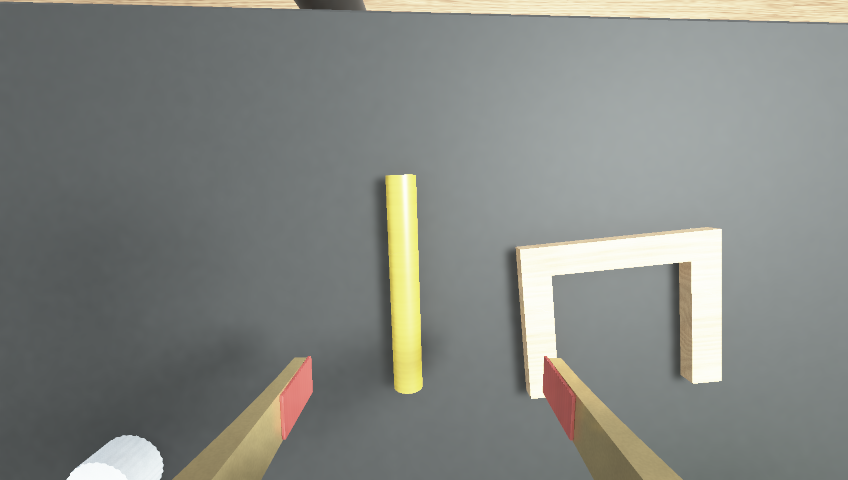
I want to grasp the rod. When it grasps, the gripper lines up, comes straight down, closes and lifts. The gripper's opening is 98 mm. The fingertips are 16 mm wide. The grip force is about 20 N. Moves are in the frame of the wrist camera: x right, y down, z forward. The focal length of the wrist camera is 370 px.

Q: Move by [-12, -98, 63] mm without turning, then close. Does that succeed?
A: Yes.

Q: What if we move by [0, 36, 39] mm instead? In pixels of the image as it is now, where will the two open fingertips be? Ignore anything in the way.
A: [334, 413] and [519, 414]

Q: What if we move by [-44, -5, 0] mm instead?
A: [208, 361] and [439, 362]

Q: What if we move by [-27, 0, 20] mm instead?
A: [268, 358] and [473, 358]

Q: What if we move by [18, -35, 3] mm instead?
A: [355, 291] and [582, 291]
